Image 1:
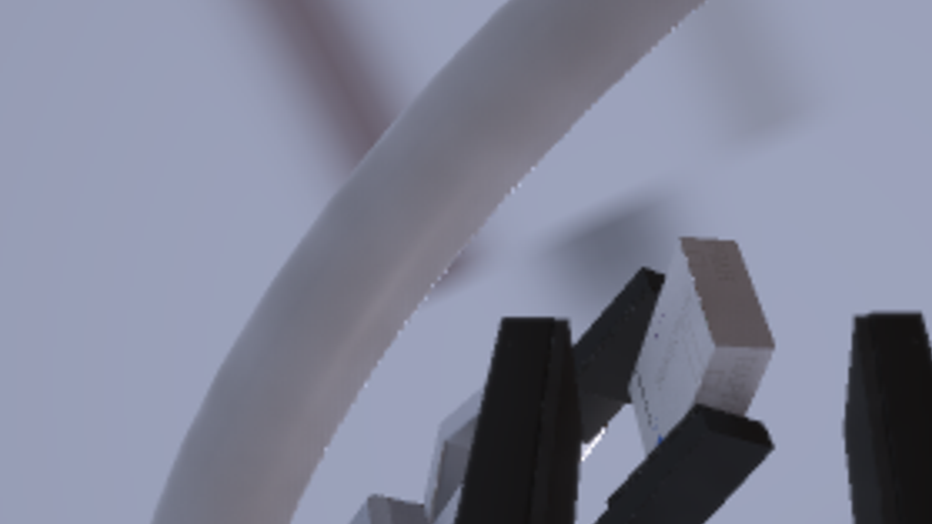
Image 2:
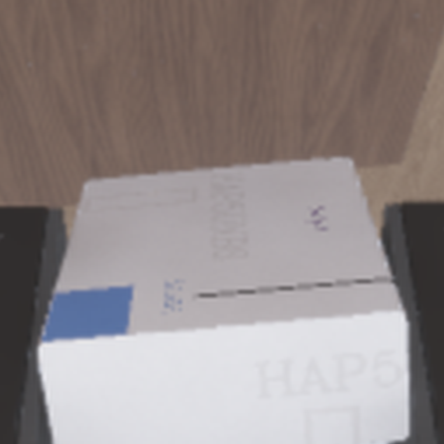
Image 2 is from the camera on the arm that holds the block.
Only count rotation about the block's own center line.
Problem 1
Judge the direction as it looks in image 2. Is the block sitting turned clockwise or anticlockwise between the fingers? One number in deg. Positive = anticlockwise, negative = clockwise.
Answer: 5
